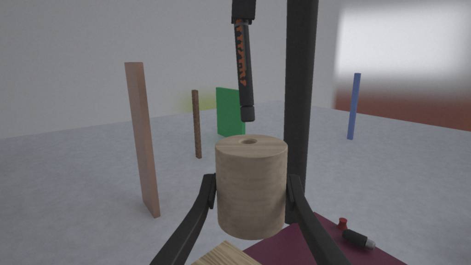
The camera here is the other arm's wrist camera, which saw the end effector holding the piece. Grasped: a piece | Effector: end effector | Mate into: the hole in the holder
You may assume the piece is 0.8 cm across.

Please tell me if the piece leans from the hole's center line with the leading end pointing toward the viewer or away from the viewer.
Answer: toward

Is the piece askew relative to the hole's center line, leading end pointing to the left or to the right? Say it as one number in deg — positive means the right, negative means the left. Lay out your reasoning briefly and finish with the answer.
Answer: Leading end at [248, 121]
50 mm back along its center line: [241, 31]
If it were straight, that would be at [248, 26]
The difference has a component of 6.6 px to the left
At about 1.88 px/mm, that's 6.6 / 1.88 = 3.5 mm
Its back end leans asin(3.5 / 50) = 4° that way, so its leading end points to the right
So: +4

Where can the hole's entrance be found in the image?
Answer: [247, 141]

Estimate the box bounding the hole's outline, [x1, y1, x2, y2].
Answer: [240, 138, 255, 143]

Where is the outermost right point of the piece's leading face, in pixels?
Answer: [253, 121]

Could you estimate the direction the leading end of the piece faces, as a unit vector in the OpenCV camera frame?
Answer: [0.08, 1.00, 0.06]

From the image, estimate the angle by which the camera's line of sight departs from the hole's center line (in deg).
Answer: 72 degrees

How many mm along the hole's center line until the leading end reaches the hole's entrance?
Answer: 11.3 mm

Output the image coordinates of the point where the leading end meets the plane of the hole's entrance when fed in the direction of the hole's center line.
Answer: [248, 141]
